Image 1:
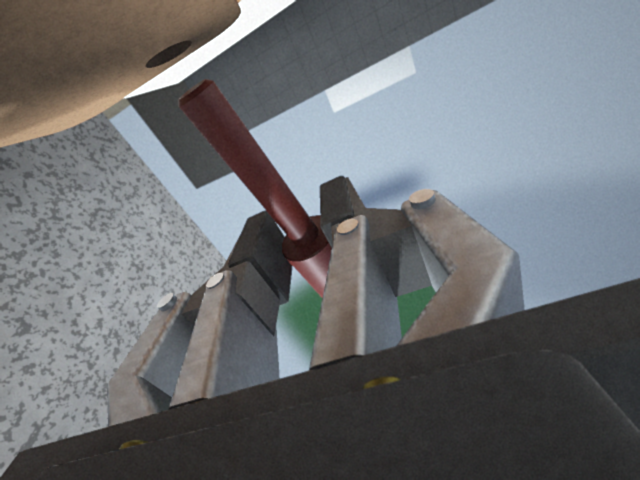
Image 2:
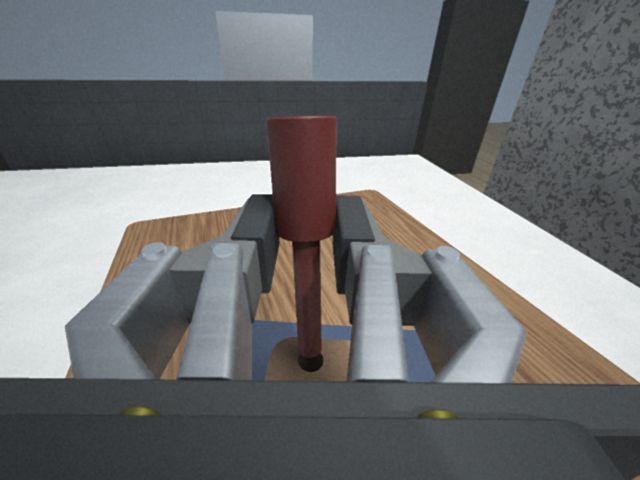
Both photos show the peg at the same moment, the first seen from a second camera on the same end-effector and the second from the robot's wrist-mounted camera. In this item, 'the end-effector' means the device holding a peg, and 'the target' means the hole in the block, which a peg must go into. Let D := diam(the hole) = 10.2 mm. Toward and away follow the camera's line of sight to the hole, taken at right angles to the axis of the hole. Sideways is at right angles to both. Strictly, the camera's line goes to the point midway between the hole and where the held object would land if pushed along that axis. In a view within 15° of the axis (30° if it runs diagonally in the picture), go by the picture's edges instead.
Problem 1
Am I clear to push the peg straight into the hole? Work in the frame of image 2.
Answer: No. Tilt the peg's back end 2° right and 11° to the near side, pivoting on its tip. Then push it straight in.
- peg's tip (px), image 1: x=192, y=89
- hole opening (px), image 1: x=169, y=54
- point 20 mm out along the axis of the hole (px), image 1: x=229, y=148
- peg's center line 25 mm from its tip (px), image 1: x=263, y=180
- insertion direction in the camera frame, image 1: [-0.44, -0.75, -0.49]
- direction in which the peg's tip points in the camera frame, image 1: [-0.47, -0.62, -0.63]
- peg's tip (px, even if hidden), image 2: x=310, y=350
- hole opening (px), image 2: x=310, y=360
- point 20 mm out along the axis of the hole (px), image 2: x=311, y=326
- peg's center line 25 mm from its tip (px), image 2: x=308, y=294
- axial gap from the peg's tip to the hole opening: 6.7 mm
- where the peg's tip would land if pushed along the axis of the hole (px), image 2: x=309, y=360
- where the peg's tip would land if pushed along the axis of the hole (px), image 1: x=169, y=53
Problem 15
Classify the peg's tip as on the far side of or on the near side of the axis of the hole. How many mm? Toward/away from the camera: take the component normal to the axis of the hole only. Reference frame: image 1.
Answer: 0.5 mm to the near side
